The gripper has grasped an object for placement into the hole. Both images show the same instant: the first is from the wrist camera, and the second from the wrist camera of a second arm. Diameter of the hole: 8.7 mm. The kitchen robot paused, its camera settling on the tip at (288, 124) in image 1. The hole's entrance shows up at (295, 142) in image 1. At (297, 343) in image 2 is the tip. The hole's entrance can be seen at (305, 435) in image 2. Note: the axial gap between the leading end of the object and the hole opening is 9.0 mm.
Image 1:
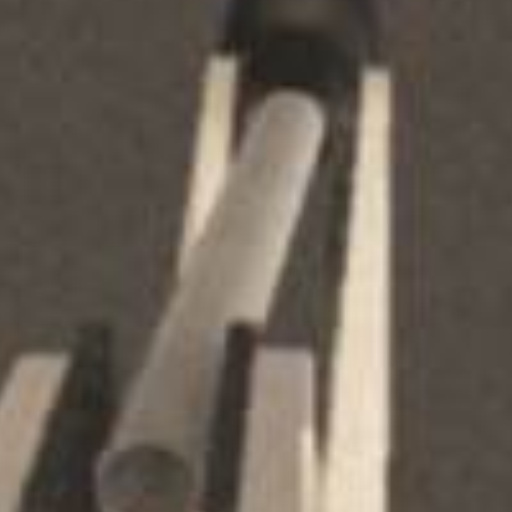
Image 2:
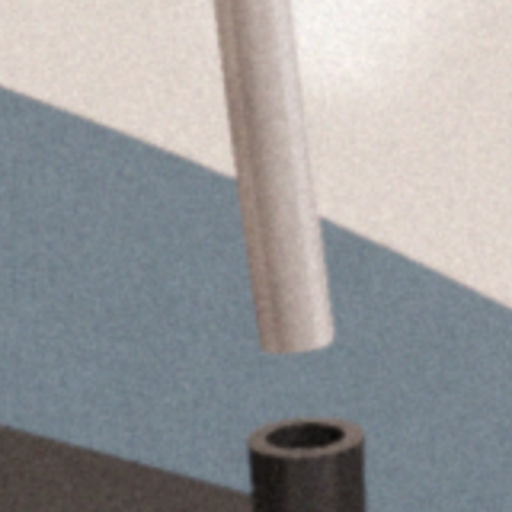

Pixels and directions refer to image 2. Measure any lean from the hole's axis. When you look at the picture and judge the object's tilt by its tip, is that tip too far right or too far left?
The tip is too far right.
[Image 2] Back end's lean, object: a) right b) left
b
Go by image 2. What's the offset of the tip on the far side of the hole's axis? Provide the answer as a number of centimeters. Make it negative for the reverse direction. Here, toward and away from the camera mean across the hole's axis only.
0.51
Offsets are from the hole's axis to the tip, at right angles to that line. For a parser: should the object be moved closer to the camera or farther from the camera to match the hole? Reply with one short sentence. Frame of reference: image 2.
It should be moved closer to the camera.
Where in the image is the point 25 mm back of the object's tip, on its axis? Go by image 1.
(261, 193)
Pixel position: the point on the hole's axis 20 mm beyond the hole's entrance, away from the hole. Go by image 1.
(292, 198)
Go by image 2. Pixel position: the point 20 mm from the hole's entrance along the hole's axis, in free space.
(296, 252)
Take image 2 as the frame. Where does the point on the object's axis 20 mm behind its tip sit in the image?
(272, 163)
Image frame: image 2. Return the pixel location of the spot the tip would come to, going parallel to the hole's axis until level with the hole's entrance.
(301, 420)
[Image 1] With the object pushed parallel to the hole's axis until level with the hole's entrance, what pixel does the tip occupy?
(290, 102)
